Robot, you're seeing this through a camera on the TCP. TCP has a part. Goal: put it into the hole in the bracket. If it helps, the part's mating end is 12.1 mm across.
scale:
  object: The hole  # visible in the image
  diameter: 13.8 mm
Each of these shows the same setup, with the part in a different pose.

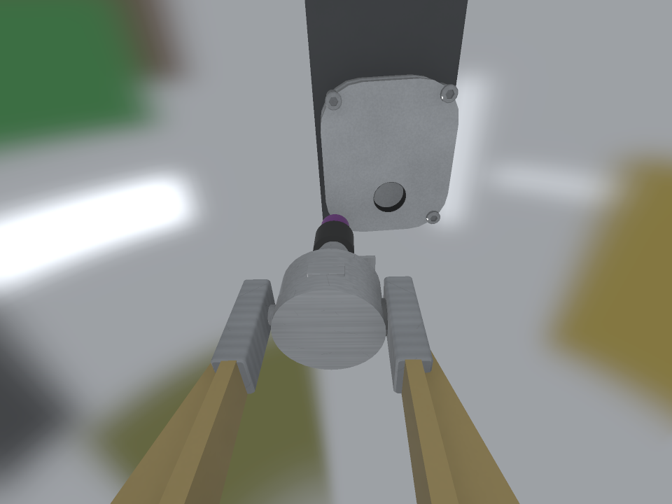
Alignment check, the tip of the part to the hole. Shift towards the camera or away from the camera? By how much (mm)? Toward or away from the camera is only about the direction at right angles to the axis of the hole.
towards, 3 mm

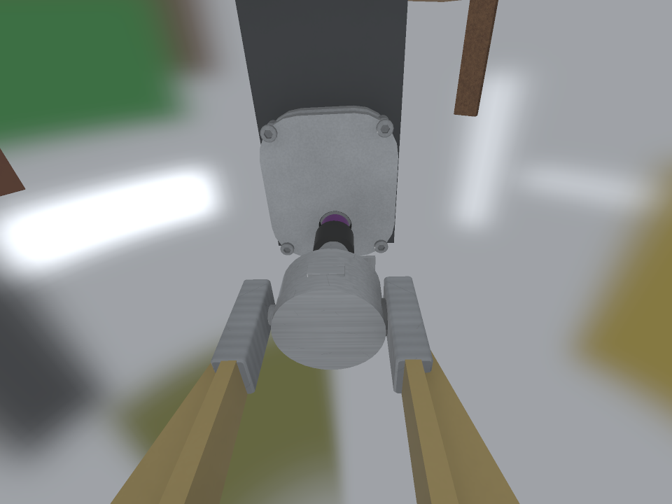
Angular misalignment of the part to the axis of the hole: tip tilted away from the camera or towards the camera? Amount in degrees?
0°
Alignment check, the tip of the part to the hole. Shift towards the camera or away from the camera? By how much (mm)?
0 mm

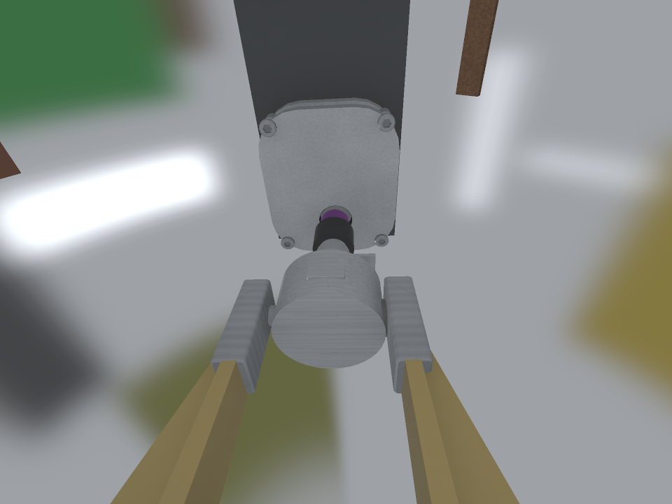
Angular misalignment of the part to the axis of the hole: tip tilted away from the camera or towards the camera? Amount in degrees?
0°
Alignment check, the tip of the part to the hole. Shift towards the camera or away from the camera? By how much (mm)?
0 mm

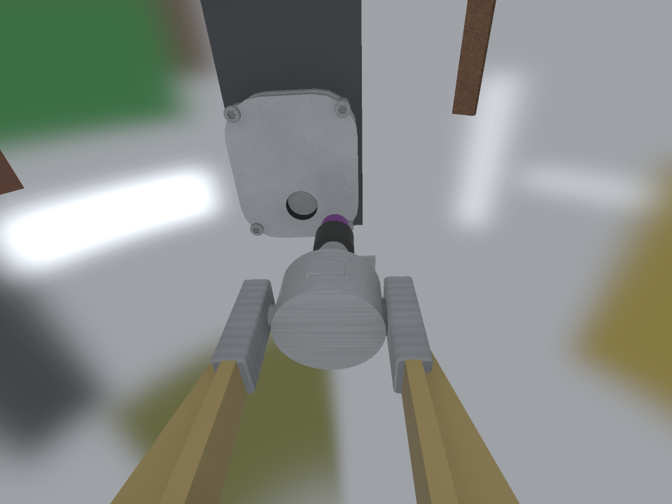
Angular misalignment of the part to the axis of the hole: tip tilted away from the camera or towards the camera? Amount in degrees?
0°
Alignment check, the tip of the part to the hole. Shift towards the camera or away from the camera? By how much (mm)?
towards, 2 mm

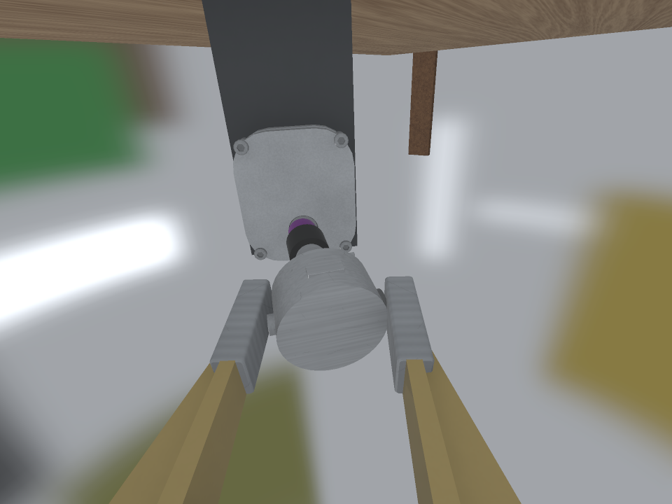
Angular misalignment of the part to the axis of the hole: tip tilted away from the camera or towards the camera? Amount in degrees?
towards, 4°
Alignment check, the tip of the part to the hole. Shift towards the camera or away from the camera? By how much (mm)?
away, 6 mm

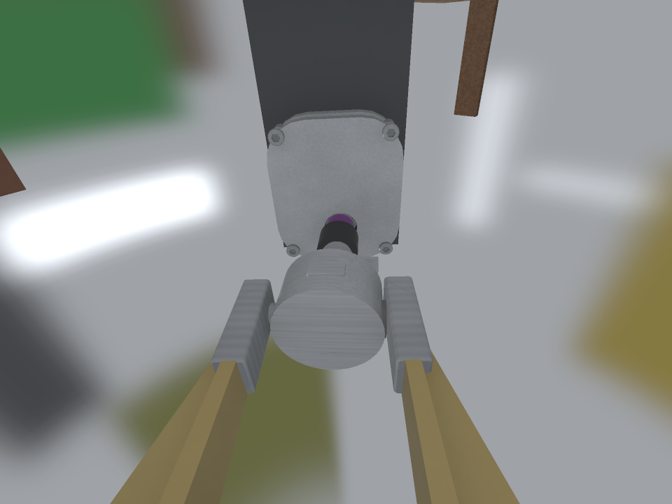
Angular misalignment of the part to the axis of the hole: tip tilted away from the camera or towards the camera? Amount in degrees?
0°
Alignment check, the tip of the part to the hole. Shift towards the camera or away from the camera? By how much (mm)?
away, 2 mm

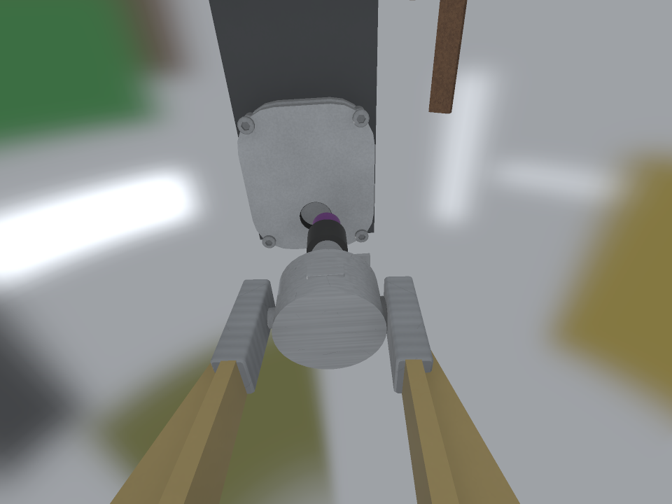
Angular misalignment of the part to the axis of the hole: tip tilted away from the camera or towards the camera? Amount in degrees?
towards, 1°
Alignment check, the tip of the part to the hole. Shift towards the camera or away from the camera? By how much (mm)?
towards, 1 mm

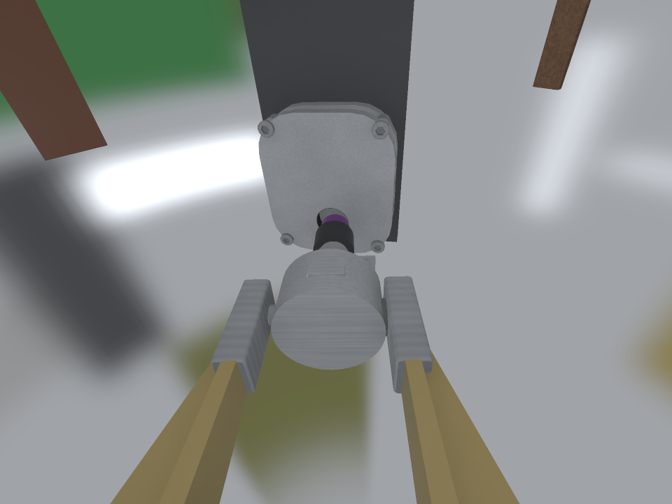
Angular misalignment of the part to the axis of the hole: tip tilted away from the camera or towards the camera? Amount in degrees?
away, 8°
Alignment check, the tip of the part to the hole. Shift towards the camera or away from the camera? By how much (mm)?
0 mm
